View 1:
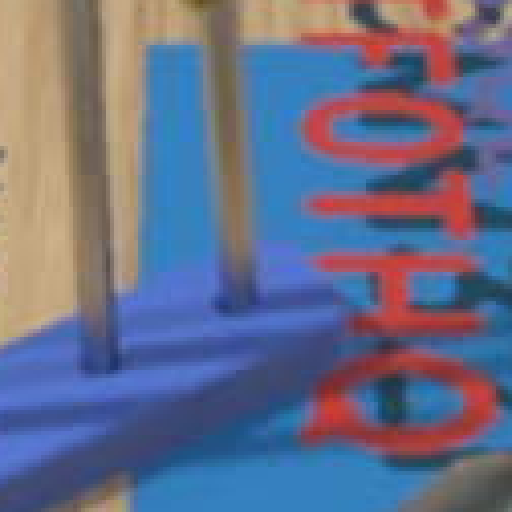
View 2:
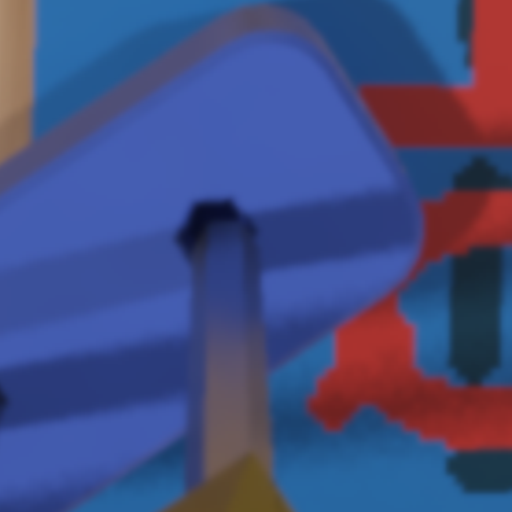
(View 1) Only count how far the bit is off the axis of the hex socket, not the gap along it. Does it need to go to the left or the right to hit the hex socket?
left
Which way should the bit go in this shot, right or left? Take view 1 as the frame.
It should go left.
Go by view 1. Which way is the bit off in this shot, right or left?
It's off to the right.
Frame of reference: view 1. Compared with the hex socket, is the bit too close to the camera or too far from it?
Too close
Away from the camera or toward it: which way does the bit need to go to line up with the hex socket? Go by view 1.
away
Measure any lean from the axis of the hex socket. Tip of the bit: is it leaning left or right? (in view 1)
Right.
